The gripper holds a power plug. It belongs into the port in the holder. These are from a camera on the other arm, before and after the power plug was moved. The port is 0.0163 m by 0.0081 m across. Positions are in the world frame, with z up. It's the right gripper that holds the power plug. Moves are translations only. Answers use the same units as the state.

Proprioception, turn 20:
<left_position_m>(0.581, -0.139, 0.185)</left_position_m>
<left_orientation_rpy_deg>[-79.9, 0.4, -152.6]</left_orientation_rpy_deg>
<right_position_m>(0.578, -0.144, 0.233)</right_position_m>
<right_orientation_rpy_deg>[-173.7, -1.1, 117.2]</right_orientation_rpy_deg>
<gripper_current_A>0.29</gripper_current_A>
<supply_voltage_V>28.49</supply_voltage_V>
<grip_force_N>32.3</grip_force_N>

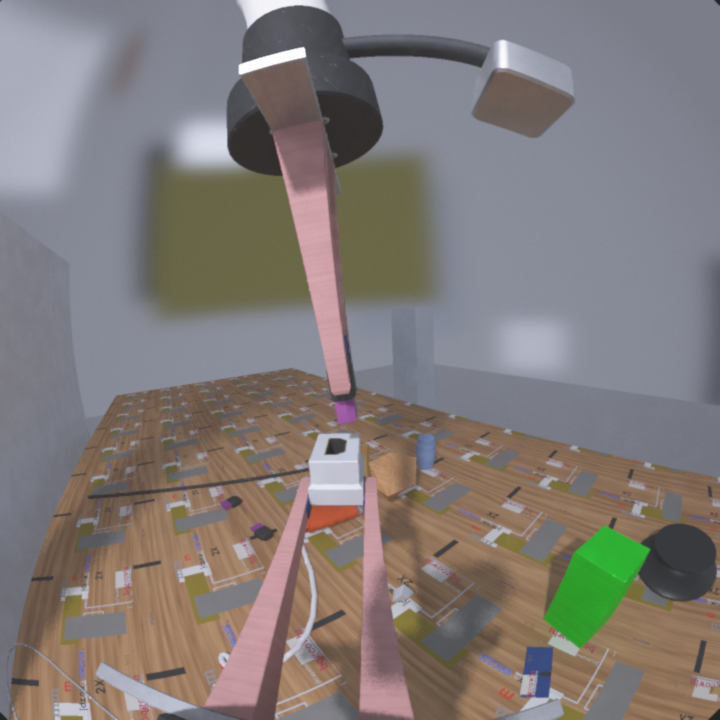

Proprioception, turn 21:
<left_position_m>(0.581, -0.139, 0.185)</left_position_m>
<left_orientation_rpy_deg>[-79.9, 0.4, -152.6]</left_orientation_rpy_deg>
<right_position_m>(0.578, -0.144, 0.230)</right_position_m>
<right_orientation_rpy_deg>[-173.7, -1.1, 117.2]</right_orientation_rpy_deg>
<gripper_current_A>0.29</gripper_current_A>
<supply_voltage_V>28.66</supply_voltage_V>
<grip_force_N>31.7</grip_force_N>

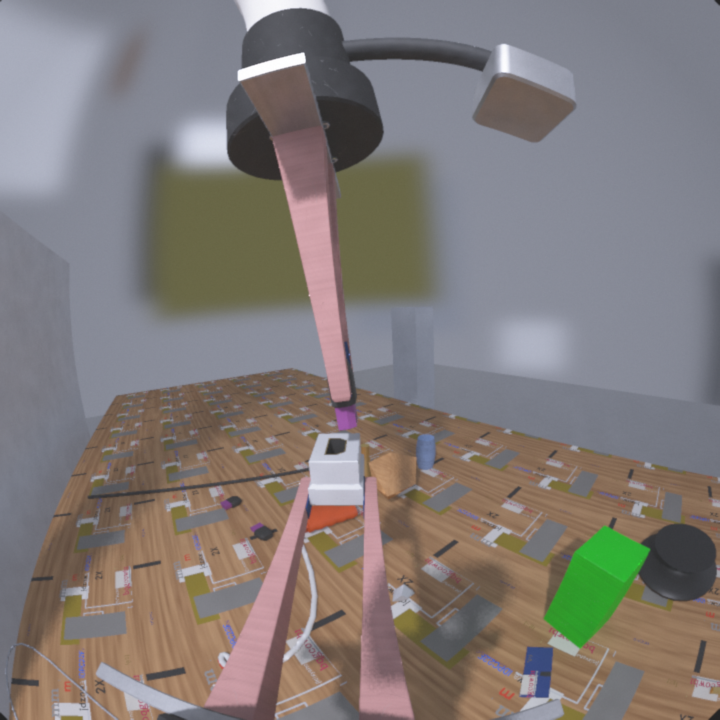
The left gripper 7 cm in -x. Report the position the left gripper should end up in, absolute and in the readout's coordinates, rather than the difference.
(0.511, -0.139, 0.185)
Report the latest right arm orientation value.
[-173.7, -1.1, 117.2]
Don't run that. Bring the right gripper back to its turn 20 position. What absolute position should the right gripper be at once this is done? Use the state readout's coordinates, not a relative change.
(0.578, -0.144, 0.233)
